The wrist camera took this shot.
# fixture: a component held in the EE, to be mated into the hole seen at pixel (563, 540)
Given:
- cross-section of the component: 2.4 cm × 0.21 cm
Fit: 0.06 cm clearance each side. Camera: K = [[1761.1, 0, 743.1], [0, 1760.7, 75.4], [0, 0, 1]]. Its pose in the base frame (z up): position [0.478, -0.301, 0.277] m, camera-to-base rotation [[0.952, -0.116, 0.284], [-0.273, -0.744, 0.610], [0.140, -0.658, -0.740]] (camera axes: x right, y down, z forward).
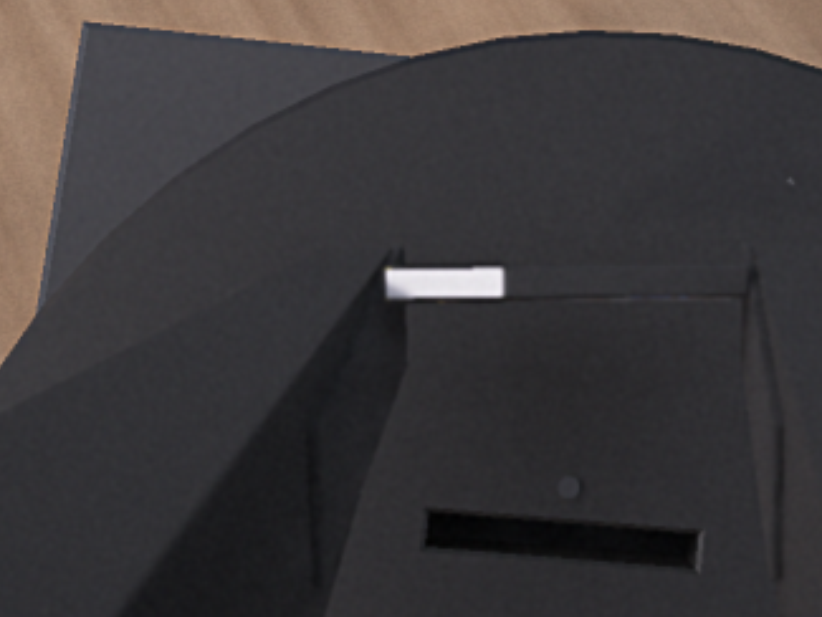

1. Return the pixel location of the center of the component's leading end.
[586, 287]
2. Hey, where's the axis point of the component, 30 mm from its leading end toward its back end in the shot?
[569, 282]
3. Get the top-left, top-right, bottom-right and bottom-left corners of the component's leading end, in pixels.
[442, 276], [729, 274], [729, 299], [442, 301]
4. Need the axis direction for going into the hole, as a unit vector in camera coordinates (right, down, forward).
[-0.11, 0.17, 0.98]
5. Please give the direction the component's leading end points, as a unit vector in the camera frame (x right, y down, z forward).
[-0.05, 0.13, 0.99]
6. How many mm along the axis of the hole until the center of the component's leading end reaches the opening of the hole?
Hard to tell when looking along the axis: about 11 to 29 mm. A side view would help.
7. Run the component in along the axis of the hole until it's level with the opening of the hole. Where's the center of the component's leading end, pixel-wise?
[581, 298]
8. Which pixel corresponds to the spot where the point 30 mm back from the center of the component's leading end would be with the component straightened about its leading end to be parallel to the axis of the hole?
[596, 263]
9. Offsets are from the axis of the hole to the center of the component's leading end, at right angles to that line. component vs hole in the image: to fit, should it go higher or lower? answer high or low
low
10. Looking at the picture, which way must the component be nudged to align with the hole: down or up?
Down
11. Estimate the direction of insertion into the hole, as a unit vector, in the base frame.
[0.15, 0.50, -0.85]
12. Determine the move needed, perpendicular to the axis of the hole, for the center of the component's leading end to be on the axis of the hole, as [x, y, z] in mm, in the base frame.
[-5.0, -18.3, -11.6]
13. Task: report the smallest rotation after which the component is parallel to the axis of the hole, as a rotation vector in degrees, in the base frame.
[-2, 3, 2]
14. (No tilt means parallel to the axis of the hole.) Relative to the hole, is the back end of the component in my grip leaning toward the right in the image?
No
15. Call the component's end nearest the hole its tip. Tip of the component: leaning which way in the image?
Right
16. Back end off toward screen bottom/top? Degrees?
Toward screen bottom, 2°
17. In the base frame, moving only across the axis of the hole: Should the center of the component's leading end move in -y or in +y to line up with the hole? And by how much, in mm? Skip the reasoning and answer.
-y, 18.3 mm
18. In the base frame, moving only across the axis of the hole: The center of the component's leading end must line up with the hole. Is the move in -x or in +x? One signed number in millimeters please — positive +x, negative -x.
-5.0
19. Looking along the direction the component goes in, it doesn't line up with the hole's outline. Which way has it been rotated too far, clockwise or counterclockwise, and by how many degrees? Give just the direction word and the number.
counterclockwise 6
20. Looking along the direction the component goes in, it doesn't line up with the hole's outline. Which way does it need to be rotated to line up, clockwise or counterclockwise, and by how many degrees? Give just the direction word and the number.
clockwise 6
